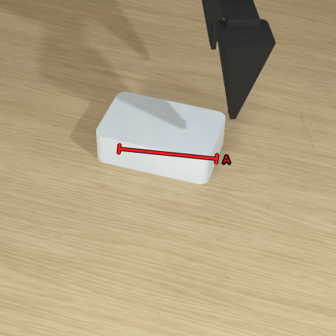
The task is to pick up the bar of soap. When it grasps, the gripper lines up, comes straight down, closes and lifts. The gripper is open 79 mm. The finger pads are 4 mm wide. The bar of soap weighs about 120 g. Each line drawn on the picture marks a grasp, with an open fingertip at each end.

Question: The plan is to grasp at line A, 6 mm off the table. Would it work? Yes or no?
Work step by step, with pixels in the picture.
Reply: Open fingertips: (119, 148) and (216, 158)
Way in: a finger hits the bar of soap at (117, 130).
Answer: No
